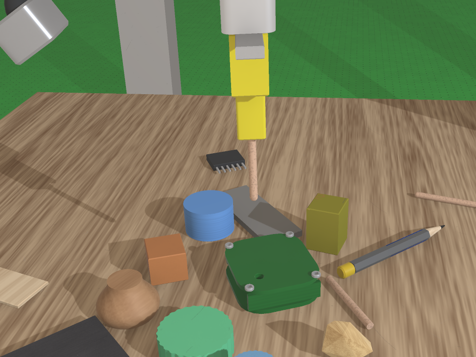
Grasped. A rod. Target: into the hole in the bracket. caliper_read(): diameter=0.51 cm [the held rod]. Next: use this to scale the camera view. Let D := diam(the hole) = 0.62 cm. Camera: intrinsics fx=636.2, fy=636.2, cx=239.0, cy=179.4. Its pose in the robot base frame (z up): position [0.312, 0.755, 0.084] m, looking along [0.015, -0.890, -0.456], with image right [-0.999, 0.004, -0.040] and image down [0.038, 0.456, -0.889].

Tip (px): x=253, y=200
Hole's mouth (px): x=259, y=276
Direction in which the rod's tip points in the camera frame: [0.04, 0.89, 0.46]
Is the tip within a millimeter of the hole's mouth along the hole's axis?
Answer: No
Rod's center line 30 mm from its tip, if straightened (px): x=252, y=156
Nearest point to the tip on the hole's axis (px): x=256, y=202
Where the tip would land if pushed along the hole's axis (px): x=256, y=274
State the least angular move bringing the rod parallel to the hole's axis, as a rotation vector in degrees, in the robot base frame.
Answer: [0, 0, 0]
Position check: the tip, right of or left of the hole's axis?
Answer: Left
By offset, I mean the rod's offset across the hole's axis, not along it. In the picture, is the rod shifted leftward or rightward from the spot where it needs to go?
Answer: It's shifted leftward.
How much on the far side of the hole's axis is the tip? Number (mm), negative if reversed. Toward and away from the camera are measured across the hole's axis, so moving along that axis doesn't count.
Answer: 2.5
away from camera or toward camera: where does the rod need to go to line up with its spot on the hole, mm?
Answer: toward camera, 2.5 mm
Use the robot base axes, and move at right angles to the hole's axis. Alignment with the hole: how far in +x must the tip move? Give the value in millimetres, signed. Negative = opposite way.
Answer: -1.8
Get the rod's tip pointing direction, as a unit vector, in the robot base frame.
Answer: [0.00, 0.00, -1.00]
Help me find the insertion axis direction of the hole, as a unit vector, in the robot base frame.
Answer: [0.00, 0.00, -1.00]
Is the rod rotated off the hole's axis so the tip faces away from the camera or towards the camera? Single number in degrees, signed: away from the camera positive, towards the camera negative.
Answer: 0
